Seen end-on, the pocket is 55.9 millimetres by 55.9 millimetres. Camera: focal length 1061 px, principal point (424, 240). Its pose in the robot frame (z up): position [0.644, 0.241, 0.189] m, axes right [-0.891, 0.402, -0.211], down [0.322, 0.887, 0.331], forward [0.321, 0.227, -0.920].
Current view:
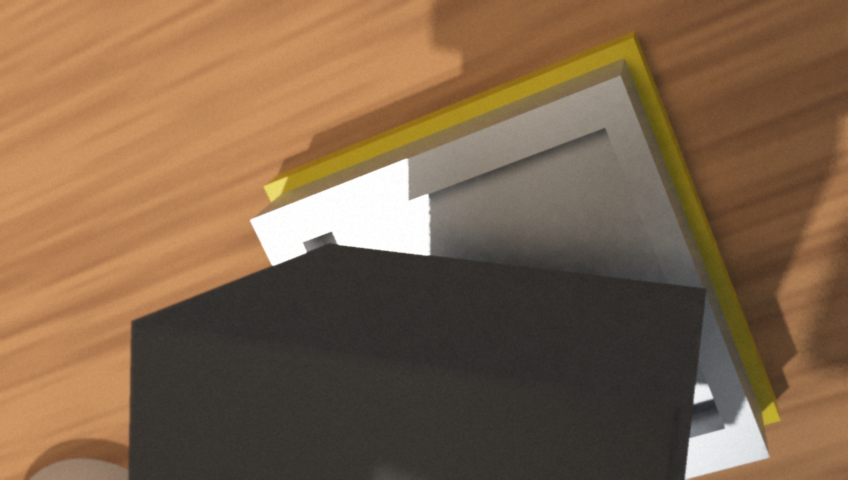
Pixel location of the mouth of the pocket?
(510, 334)
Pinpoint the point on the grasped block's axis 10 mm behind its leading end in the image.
(477, 470)
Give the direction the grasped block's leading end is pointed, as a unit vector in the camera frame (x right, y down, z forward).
[0.29, -0.15, 0.95]
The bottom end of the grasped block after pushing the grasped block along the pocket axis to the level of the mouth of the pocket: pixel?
(523, 347)
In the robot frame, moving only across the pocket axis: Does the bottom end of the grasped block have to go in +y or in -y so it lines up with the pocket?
-y
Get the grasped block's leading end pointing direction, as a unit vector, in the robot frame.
[0.00, 0.20, -0.98]
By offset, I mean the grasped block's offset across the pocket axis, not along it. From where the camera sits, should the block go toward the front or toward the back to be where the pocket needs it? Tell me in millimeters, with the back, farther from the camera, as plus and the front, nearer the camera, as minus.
-2 mm
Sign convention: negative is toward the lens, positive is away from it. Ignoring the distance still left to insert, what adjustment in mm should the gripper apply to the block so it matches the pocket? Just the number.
-2
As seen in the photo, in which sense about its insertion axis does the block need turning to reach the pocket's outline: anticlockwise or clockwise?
anticlockwise
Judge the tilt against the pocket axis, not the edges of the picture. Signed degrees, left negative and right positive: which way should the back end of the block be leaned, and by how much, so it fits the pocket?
+7°
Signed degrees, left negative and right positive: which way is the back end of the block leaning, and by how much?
-7°
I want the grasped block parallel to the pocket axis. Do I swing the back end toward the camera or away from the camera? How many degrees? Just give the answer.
away, 9°
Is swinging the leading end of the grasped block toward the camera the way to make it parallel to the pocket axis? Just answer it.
yes
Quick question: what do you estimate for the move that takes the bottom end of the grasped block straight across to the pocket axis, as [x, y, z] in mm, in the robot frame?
[1.2, -3.2, 0.0]
